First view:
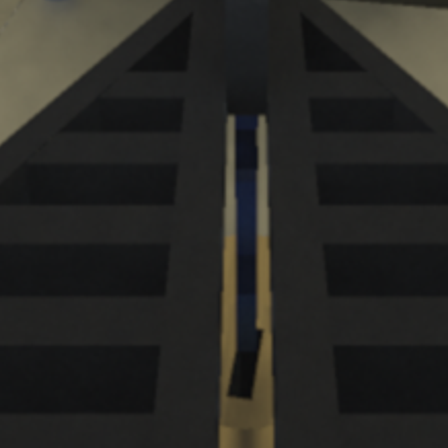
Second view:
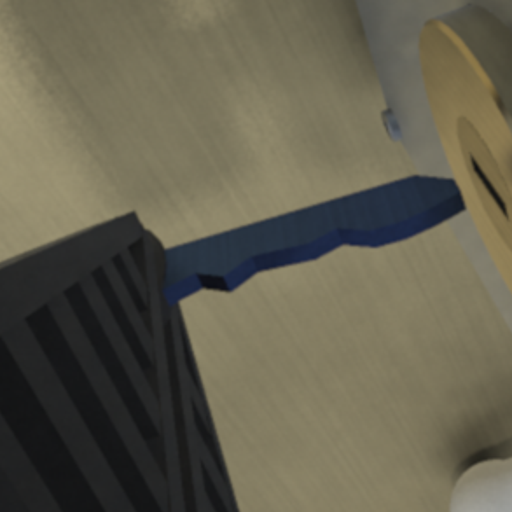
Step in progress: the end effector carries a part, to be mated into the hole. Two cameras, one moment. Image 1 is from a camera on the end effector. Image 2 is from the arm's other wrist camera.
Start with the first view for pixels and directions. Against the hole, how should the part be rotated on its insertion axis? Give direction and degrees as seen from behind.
Clockwise 9.4°
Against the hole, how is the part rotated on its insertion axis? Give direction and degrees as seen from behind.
Anticlockwise 9.4°
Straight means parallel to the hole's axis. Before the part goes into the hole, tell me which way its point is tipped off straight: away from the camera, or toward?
Toward
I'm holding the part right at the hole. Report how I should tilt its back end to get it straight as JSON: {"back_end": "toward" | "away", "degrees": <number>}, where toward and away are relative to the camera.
{"back_end": "toward", "degrees": 4.7}
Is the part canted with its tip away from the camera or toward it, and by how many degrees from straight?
Tip toward the camera, 4.7°
